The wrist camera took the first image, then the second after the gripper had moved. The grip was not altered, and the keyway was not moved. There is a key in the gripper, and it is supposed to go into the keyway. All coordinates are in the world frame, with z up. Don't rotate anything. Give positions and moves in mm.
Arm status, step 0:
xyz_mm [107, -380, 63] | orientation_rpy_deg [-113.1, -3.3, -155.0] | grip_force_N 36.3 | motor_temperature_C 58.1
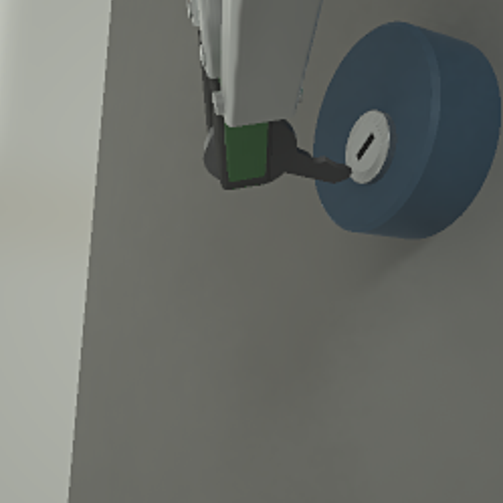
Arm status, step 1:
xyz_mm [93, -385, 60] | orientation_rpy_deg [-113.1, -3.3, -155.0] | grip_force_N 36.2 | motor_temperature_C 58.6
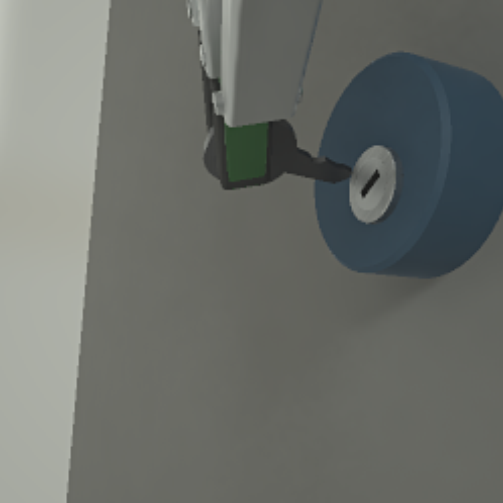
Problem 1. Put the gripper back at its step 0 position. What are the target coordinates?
[107, -380, 63]
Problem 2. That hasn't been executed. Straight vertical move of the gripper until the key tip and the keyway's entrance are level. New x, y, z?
[93, -385, 60]
